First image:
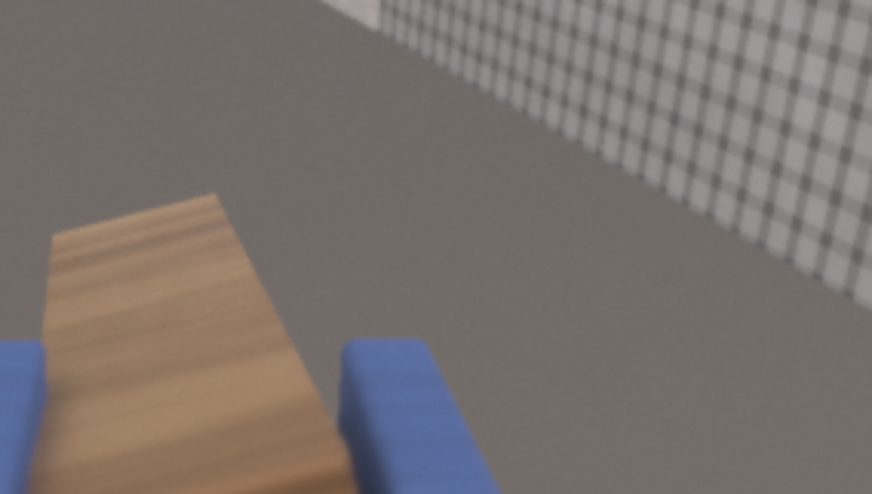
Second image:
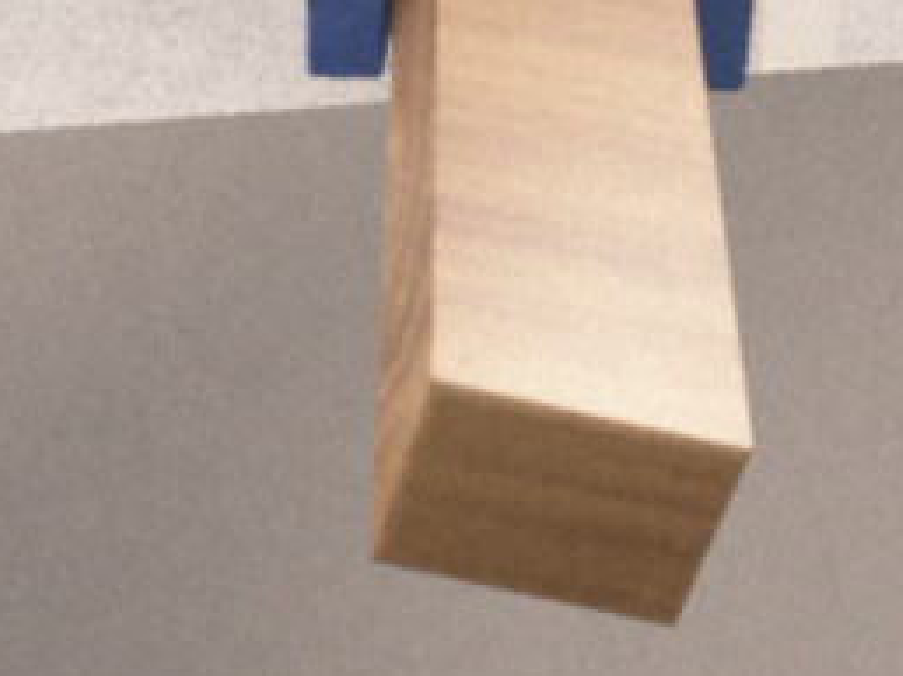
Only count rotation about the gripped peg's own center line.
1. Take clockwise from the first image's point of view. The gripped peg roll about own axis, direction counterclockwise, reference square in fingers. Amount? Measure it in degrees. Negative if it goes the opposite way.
14

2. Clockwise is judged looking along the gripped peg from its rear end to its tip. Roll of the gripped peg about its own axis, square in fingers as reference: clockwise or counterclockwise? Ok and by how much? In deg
counterclockwise, 14 deg
